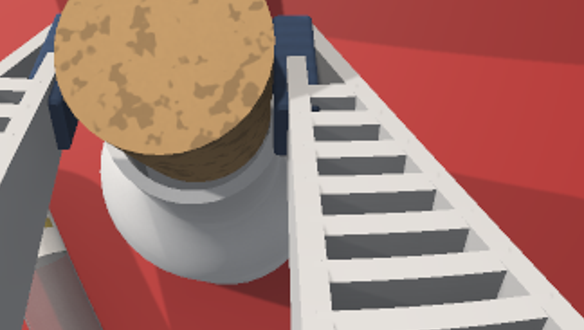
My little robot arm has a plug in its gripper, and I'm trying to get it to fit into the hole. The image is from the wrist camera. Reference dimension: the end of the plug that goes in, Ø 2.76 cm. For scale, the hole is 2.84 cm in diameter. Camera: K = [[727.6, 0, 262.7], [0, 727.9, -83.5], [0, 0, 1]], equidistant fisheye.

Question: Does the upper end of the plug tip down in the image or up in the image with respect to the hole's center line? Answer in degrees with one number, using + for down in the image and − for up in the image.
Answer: 1
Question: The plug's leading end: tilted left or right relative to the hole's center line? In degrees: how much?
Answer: 3 degrees right
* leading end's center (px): [197, 109]
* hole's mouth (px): [191, 112]
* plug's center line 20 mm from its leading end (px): [179, 77]
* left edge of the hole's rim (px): [114, 110]
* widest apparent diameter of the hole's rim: 157 px
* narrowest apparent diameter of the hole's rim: 150 px
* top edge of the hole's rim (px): [194, 38]
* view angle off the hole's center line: 15 degrees
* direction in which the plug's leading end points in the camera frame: [0.05, 0.48, 0.87]
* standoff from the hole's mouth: 3 mm
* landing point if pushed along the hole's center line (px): [198, 114]
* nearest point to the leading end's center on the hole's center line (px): [190, 108]
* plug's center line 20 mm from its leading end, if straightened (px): [185, 76]
